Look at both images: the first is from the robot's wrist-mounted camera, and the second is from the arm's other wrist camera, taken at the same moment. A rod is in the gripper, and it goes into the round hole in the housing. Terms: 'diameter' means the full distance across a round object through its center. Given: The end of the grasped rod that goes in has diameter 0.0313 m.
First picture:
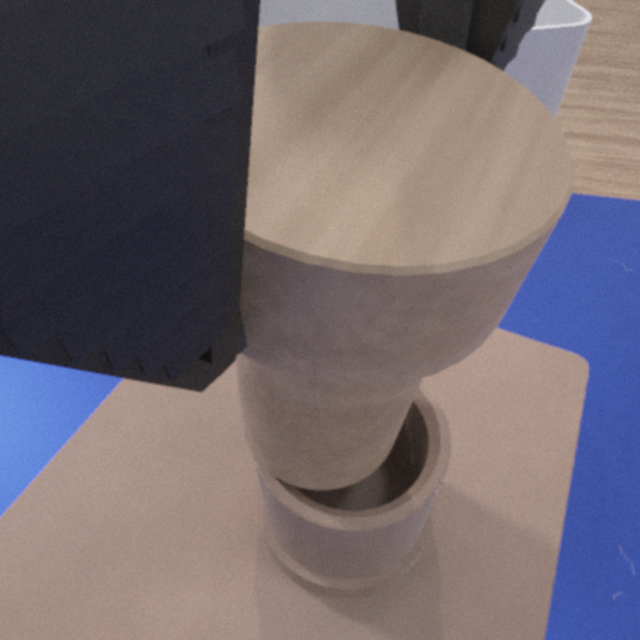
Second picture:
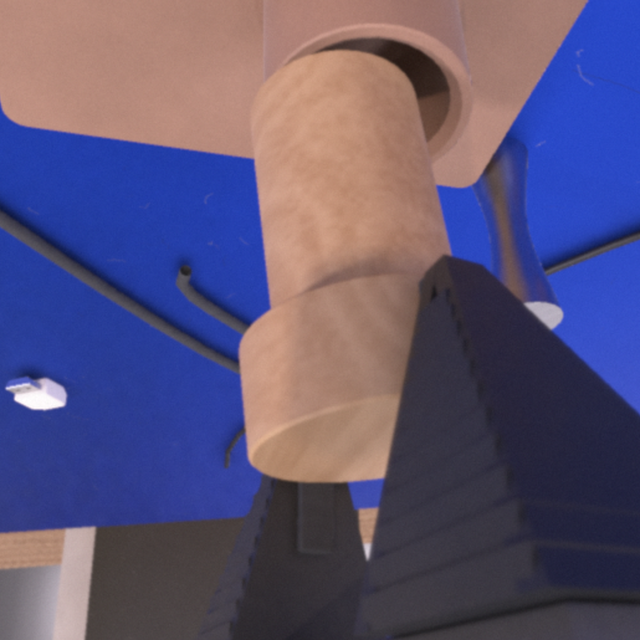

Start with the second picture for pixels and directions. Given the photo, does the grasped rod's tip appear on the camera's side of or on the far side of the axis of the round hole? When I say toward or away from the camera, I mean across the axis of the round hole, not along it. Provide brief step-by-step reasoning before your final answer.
The second picture: leading end at [334, 117], round hole at [369, 115]
The first picture: leading end at [320, 413], round hole at [352, 429]
Let g be the gap along the axis, d the offset away from the second picture's camera, and s the offset to the right in the second picture
s ≈ -6.6 mm
In the second picture it looks -0.3 mm out along the axis: 0.71 g + 0.71 d + 0.02 s = -0.3
In the first picture it looks 2.6 mm out along the axis: 0.49 g - 0.87 d - 0.02 s = 2.6
Solving: g = 1.7 mm, d = -1.9 mm
So: camera's side
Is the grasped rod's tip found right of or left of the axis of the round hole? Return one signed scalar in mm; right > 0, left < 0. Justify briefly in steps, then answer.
Leading end at [334, 117], round hole at [369, 115]
Gap along the axis ≈ 1.7 mm
Pushed straight in, it lands at [333, 110]
Its miss has a component of 34.9 px left
Scale that way ≈ 5.25 px/mm
Offset = 34.9 / 5.25 = 6.6 mm
So: -6.6
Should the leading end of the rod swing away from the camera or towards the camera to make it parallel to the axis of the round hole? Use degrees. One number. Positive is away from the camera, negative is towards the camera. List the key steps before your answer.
Leading end at [334, 117]
50 mm back along its center line: [374, 359]
If it were straight, that would be at [348, 355]
The difference has a component of 7.1 px away from the camera
At about 2.76 px/mm, that's 7.1 / 2.76 = 2.6 mm
Its tail end leans asin(2.6 / 50) = 3° that way, so its leading end points towards the camera
So: +3
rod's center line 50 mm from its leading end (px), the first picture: [350, 224]
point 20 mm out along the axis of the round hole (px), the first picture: [357, 371]
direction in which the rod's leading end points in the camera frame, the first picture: [-0.11, 0.59, 0.80]
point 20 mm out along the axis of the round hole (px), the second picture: [376, 199]
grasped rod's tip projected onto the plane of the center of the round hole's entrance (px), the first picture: [320, 418]
